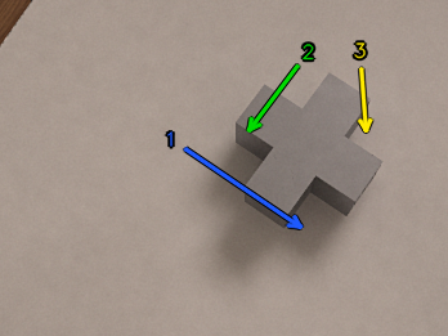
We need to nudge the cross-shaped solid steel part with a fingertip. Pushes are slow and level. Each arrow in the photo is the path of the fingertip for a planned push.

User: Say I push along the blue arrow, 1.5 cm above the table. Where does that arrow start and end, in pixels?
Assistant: From (185, 149) to (300, 226)

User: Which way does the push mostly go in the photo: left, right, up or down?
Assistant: right

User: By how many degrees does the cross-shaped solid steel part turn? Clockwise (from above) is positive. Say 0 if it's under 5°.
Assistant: -43
